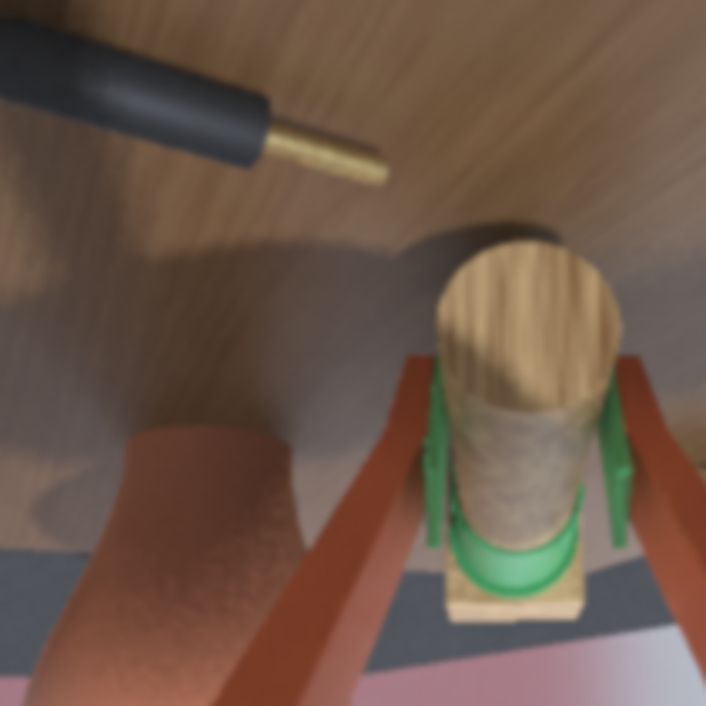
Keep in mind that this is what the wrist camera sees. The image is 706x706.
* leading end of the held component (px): (517, 492)
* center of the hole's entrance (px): (516, 487)
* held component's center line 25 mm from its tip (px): (519, 463)
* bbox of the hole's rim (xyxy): [456, 429, 577, 548]
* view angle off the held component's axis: 13°
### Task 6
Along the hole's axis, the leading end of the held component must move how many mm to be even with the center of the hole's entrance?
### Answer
Can't tell exactly when looking along the axis: probably 0 to 6 mm. A side view would help.
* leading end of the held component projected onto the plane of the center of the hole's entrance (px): (516, 494)
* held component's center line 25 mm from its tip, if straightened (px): (519, 463)
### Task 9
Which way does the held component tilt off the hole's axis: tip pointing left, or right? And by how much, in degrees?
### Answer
0°
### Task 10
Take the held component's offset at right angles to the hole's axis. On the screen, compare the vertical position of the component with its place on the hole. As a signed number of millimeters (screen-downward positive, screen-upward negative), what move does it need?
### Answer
-1.4 mm
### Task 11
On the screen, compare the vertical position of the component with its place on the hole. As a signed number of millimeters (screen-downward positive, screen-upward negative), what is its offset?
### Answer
+1.4 mm
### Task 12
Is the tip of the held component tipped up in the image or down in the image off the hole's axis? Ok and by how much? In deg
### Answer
0°
